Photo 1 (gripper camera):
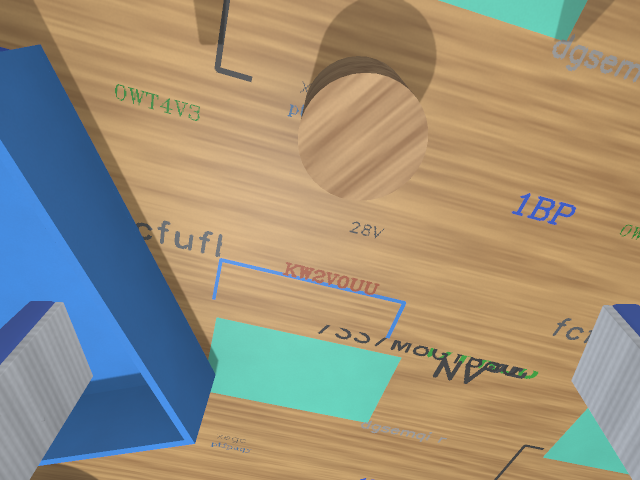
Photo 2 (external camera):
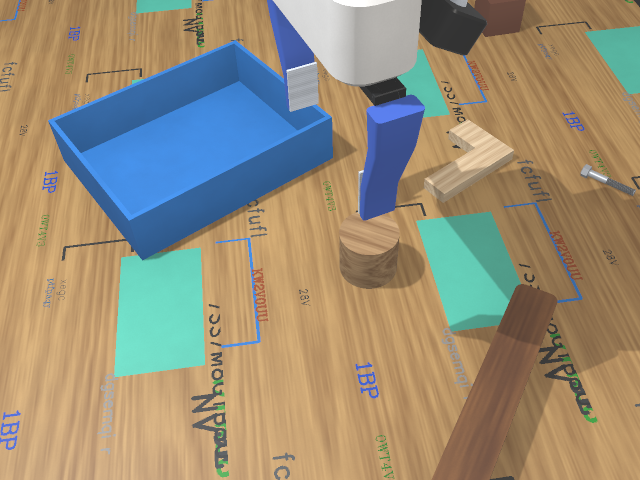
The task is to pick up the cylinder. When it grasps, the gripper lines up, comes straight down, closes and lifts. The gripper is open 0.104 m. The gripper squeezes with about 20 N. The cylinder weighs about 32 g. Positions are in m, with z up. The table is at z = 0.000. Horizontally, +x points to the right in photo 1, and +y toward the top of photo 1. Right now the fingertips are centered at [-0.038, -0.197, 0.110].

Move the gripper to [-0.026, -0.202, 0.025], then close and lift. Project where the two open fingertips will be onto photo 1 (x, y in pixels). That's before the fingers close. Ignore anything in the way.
[227, 195] and [499, 195]

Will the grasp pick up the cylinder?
No

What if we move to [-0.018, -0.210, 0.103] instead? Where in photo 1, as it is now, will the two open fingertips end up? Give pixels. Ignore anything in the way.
[193, 365] and [637, 369]

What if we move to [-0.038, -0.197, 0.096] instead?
[110, 298] and [553, 300]
